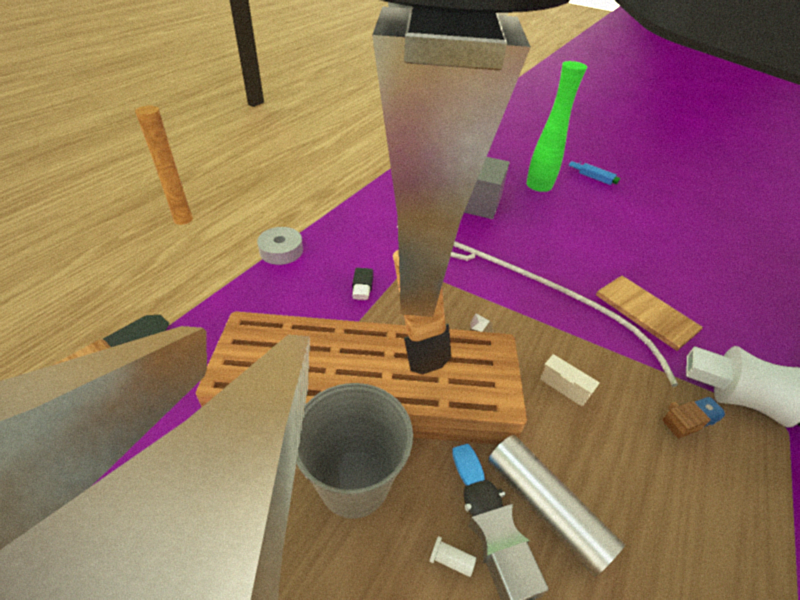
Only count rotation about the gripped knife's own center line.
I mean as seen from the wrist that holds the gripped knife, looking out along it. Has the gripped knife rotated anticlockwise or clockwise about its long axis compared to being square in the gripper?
Anticlockwise

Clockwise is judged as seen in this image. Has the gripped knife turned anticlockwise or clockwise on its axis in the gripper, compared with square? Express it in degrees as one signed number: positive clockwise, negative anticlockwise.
-20

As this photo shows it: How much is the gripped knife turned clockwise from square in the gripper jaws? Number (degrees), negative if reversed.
-20
